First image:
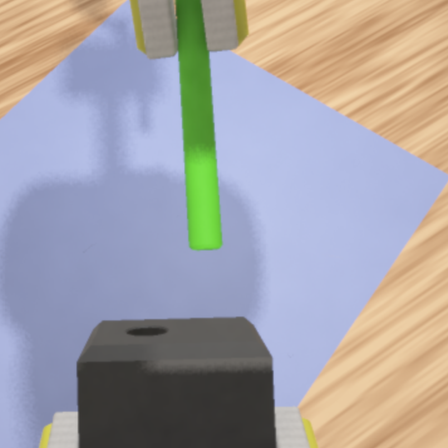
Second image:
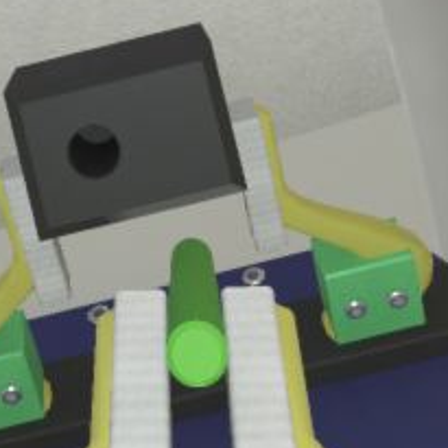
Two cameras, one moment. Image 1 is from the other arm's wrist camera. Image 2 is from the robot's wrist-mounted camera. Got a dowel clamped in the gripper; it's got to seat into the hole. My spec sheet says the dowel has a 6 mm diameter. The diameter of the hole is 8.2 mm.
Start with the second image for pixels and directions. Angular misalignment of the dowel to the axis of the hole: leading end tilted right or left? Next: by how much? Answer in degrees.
right, 3°
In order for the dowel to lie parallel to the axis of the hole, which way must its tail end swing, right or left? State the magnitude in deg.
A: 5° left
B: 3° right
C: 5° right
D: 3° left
B
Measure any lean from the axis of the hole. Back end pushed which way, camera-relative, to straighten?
Away from the camera.
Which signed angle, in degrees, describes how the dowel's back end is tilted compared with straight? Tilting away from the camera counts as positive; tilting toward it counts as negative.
-10°
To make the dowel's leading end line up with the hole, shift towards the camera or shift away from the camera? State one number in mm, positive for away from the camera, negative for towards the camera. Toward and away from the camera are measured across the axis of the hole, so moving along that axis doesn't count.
-12
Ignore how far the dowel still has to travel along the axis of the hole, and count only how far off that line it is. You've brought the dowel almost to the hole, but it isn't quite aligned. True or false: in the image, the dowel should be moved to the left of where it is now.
True
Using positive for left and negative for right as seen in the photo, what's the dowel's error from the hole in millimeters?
-14 mm
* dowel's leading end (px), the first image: [205, 249]
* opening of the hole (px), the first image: [147, 330]
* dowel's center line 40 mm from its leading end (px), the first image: [192, 40]
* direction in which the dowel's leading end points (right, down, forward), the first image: [0.04, 0.97, -0.25]
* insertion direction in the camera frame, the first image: [0.03, 1.00, -0.07]
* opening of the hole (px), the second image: [93, 152]
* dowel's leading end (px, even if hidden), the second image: [191, 259]
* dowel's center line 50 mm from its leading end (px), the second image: [196, 342]
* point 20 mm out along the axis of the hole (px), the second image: [91, 187]
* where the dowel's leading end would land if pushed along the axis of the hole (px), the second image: [184, 222]
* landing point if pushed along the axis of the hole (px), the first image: [209, 348]
